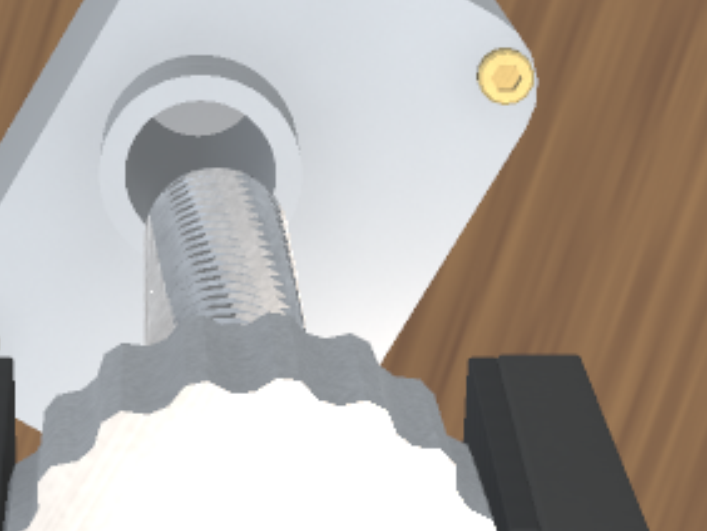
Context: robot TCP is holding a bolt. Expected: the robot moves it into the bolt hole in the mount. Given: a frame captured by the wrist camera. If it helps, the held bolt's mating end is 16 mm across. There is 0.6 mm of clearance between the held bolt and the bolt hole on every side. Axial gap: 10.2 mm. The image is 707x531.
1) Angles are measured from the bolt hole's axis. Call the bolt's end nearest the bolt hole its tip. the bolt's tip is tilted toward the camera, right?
yes
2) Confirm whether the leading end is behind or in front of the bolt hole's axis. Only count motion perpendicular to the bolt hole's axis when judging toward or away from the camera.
Behind
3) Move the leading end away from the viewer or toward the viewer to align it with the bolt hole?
Toward
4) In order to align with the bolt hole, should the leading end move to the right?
No
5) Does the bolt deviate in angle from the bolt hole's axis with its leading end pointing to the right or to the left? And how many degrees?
1 degree left
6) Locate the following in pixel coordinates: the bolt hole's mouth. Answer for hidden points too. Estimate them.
[200, 174]
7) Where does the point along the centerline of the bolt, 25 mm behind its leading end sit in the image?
[223, 315]
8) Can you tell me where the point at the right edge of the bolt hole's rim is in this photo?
[276, 172]
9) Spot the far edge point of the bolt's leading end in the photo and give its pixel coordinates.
[217, 295]
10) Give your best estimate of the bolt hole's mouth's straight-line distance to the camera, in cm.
27.2 cm
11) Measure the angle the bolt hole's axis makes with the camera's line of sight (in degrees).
15
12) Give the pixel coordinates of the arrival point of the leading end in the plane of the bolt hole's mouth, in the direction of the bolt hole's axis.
[214, 207]
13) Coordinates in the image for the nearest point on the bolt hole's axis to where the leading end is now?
[201, 198]
